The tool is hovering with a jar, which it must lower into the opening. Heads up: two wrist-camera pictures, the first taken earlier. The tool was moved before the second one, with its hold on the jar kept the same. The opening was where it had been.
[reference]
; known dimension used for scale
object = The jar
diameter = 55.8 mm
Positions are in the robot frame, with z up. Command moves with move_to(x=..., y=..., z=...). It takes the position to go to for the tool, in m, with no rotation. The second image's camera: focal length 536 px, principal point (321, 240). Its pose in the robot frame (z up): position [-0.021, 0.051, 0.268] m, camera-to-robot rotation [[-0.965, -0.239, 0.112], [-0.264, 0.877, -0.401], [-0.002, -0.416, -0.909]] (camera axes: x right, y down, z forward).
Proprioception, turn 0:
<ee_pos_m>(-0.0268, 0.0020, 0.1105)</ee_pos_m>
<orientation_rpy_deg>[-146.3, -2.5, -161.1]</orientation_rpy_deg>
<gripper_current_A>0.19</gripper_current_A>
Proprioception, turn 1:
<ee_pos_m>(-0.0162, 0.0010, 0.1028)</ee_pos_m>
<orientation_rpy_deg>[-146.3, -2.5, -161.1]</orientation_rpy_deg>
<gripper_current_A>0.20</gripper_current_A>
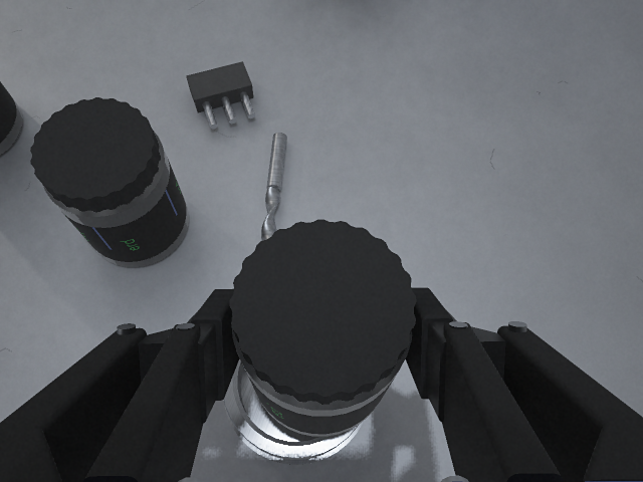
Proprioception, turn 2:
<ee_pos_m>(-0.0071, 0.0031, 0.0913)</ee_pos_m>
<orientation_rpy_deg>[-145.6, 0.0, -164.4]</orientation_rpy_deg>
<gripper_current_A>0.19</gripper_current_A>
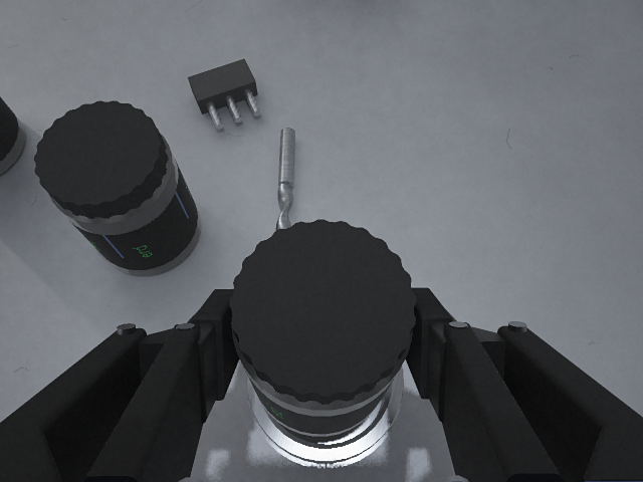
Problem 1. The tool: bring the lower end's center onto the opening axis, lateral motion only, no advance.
move_to(x=-0.0093, y=0.0027, z=0.0913)

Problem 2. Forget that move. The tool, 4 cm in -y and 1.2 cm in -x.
move_to(x=-0.0191, y=-0.0369, z=0.0913)
